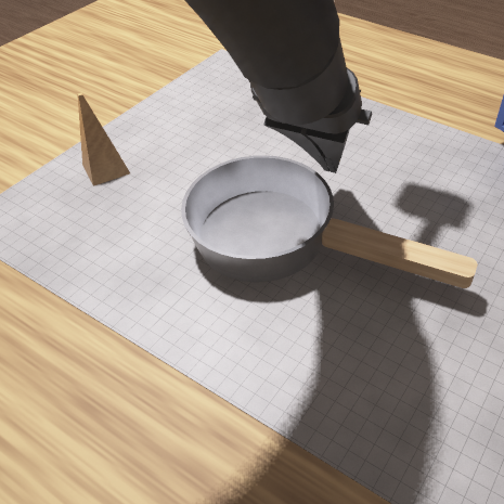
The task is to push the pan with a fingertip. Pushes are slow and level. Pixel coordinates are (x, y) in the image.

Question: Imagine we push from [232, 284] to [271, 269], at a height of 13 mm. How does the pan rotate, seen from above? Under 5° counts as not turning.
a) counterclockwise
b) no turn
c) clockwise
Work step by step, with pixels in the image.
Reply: In the image, it goes mostly right.
The center of mass is at [271, 226].
The push's line passes below the center of mass.
Pushing right, below the center of mass, turns it counterclockwise.
Answer: a
